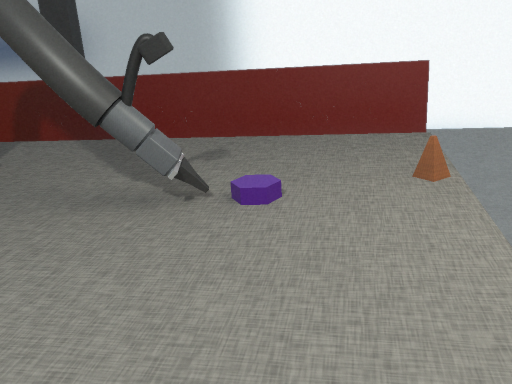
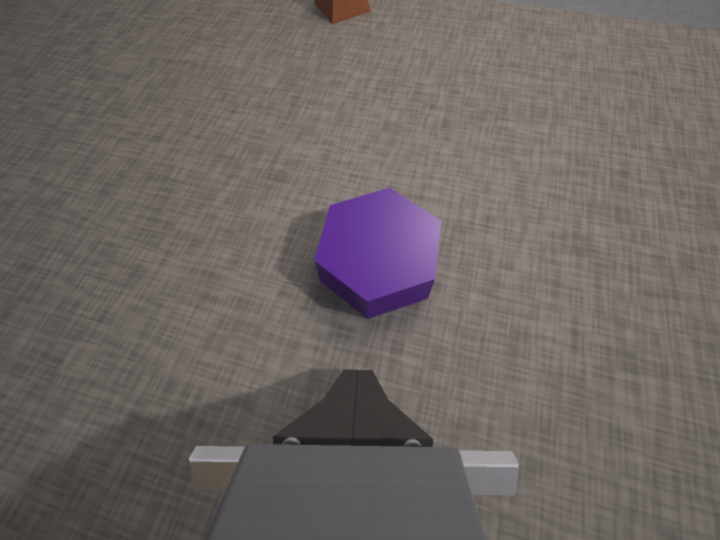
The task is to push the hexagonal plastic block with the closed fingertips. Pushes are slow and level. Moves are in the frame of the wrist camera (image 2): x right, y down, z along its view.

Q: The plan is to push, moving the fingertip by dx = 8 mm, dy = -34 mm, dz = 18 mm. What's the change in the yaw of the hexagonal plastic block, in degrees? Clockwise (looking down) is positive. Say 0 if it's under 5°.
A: 0

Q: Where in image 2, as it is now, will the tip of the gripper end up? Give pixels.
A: (376, 292)
